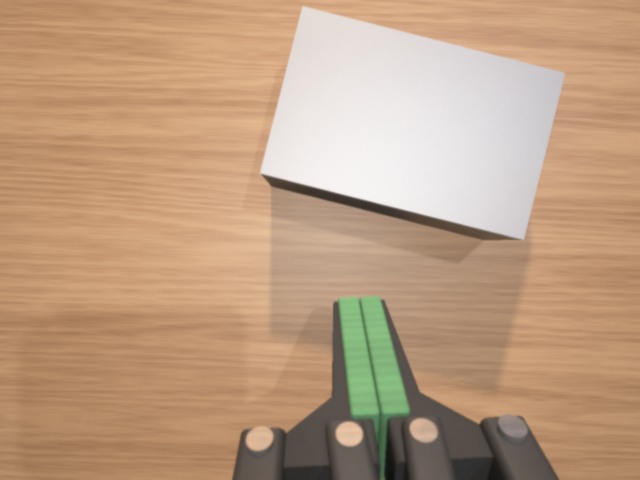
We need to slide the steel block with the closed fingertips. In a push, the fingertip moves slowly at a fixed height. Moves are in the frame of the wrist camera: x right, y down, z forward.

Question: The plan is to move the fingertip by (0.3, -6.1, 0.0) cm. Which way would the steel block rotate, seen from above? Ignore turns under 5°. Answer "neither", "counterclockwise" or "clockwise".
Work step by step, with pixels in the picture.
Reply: The push goes from (358, 327) to (370, 105).
In the picture, it goes mostly up.
The center of mass is at (403, 135).
The push's line passes left of the center of mass.
Pushing up, left of the center of mass, turns it clockwise.
Answer: clockwise
